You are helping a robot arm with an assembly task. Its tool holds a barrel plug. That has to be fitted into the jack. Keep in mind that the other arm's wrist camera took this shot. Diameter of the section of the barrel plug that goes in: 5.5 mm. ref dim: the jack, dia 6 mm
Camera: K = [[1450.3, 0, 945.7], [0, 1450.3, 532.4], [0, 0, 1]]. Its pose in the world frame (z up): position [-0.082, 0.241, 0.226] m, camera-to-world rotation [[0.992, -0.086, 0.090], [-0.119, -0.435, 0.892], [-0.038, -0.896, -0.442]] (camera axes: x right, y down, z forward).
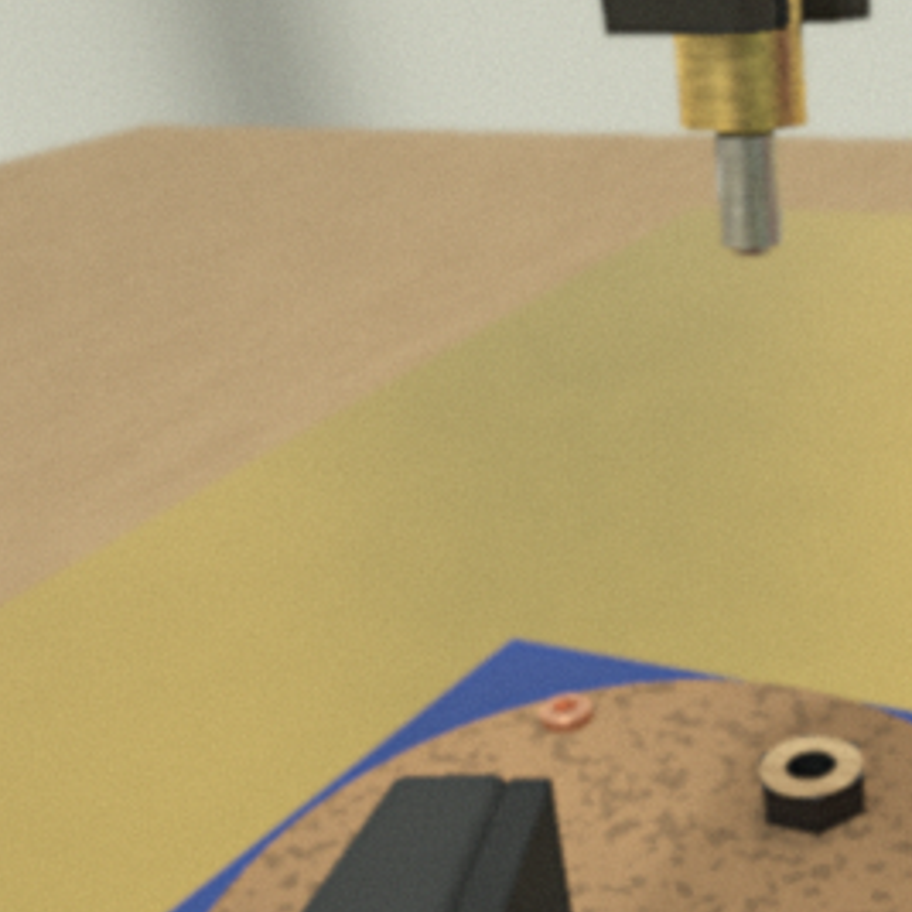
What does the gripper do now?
Swing the barrel plug's top 5° to the near side, pivoting on its lower end. Shift the barrel plug 0.8 mm right and 7.2 mm to the far side. Then guide it straight in.
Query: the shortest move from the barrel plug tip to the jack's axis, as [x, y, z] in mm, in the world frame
[0.7, 7.3, 0.0]
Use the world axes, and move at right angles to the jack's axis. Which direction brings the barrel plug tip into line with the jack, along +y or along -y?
+y
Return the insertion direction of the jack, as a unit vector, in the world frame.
[0.00, 0.00, -1.00]
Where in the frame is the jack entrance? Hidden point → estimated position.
(811, 765)
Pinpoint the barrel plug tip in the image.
(753, 252)
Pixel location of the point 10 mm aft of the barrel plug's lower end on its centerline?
(745, 137)
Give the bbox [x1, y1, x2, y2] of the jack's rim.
[784, 750, 837, 781]
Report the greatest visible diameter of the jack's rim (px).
53 px
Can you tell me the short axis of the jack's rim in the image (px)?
31 px
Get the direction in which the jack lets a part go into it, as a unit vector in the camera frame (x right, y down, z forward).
[0.04, 0.90, 0.44]
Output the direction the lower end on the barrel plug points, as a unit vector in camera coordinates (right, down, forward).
[0.02, 0.93, 0.37]
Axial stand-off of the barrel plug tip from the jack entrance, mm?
60.9 mm
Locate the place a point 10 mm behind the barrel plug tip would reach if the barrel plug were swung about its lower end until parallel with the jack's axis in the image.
(741, 138)
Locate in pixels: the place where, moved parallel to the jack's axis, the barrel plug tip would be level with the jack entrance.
(807, 804)
